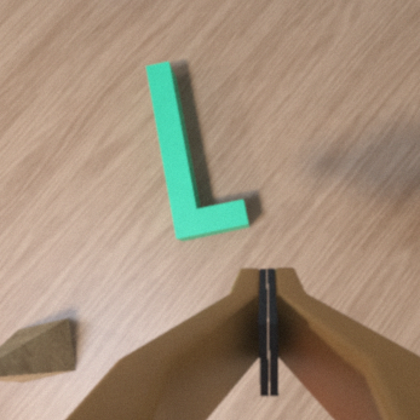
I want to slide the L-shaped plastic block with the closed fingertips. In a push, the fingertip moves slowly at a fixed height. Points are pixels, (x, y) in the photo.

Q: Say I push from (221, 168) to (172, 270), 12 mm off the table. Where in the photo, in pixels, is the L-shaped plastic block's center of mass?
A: (185, 165)

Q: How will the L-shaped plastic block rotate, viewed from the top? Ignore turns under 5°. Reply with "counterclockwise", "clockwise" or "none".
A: clockwise
